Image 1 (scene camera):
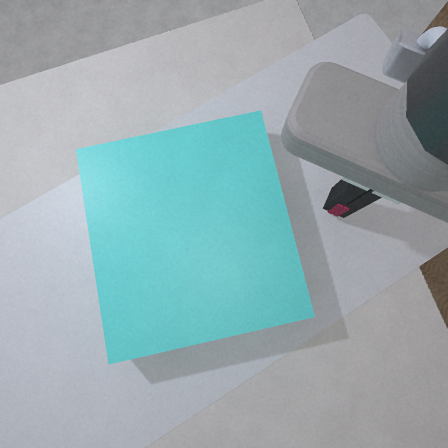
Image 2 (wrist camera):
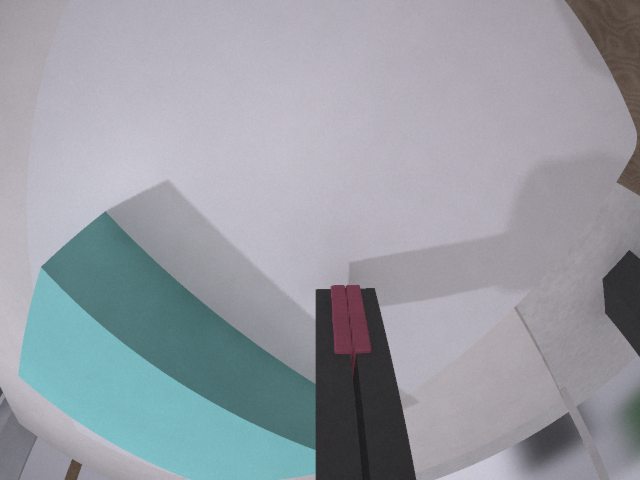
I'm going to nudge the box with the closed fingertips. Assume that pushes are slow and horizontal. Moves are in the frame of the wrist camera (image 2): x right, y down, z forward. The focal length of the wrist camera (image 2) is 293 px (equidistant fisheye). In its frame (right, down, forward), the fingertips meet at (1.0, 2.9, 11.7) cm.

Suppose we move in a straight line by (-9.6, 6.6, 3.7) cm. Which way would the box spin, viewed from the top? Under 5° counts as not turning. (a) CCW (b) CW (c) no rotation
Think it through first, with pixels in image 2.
The push goes from (343, 309) to (183, 390).
In image 2, it goes mostly left.
The center of mass is at (161, 408). Projected to the push's height, it's at (165, 397).
The push's line passes through the center of mass.
Pushing left, through the center of mass, slides it with almost no turn.
Answer: c

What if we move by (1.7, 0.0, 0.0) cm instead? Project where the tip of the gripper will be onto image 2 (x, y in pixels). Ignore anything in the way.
(384, 308)

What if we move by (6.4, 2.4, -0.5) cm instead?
(482, 356)

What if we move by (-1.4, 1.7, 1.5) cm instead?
(311, 336)

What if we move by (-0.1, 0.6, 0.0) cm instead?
(342, 324)
